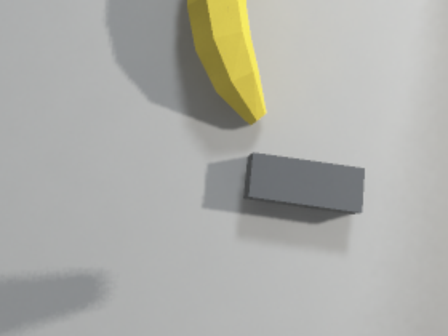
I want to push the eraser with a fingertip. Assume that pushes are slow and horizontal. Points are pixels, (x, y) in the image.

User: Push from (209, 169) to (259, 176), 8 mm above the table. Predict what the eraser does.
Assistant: It slides along with almost no turn.
